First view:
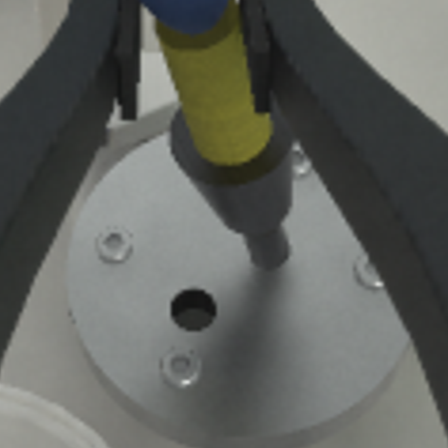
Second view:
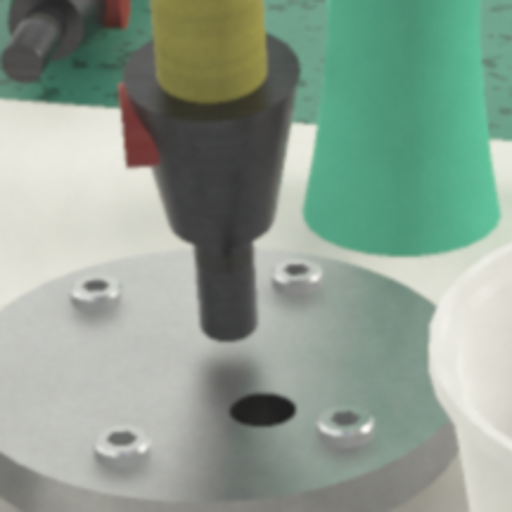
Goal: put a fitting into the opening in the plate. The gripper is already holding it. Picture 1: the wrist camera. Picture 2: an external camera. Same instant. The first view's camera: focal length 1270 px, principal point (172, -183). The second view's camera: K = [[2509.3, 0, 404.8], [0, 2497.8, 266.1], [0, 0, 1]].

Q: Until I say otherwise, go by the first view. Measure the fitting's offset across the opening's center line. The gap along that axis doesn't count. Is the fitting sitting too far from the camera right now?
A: Yes
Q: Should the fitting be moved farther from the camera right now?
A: No
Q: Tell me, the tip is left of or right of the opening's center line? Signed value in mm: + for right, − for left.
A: 12.4
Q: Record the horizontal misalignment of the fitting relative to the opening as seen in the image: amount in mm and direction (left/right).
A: 12.4 mm right
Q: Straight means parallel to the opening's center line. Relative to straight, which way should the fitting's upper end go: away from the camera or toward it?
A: Its upper end should go away from the camera.
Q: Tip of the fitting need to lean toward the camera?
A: Yes
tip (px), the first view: (270, 252)
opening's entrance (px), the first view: (193, 309)
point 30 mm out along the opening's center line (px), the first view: (188, 200)
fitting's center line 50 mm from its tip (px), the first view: (211, 66)
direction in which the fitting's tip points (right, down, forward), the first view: [0.21, 0.74, 0.64]
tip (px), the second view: (229, 324)
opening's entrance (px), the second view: (262, 409)
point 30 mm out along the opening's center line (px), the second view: (257, 163)
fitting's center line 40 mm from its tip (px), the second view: (209, 29)
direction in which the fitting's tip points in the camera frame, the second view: [0.01, 0.79, 0.61]
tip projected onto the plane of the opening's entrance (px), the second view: (229, 344)
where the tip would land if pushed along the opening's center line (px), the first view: (269, 261)
